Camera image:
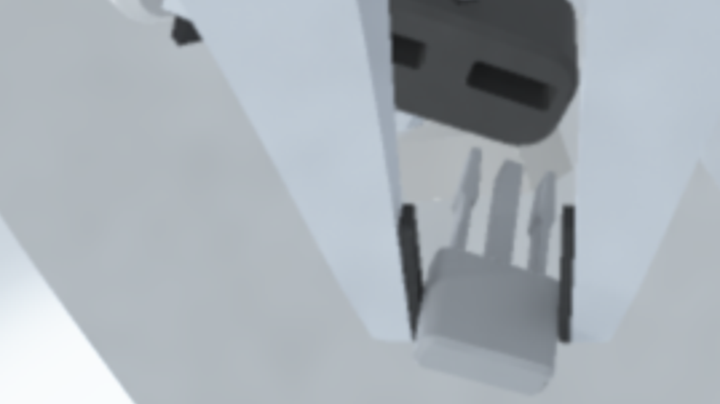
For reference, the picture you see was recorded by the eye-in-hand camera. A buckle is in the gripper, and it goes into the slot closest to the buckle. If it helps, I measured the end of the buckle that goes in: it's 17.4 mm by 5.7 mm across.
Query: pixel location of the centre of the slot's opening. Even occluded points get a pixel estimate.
(511, 86)

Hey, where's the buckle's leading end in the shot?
(509, 169)

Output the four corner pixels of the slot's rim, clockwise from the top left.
(475, 58), (560, 88), (546, 112), (462, 84)

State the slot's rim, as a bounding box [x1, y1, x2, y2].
[462, 58, 560, 112]

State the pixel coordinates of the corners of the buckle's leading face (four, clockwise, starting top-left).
(473, 146), (556, 173), (544, 192), (462, 167)

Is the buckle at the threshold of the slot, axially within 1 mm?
No

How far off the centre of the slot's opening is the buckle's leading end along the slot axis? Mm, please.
31 mm

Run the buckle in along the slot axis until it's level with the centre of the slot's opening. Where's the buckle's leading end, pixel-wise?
(512, 75)

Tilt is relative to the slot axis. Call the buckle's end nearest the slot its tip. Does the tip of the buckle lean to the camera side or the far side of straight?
It leans to the camera side, by 6.7°.

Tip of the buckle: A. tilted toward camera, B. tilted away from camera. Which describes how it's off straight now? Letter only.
A

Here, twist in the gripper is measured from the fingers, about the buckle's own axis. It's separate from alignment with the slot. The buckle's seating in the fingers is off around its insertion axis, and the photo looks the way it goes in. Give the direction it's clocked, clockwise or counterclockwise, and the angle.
clockwise, 21.4°

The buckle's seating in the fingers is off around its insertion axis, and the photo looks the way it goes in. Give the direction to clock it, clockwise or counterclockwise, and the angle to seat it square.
counterclockwise, 21.4°

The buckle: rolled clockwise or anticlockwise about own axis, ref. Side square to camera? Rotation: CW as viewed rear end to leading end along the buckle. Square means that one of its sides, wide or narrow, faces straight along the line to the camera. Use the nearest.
Clockwise

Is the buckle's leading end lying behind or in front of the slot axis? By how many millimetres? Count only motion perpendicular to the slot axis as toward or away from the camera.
3 mm in front
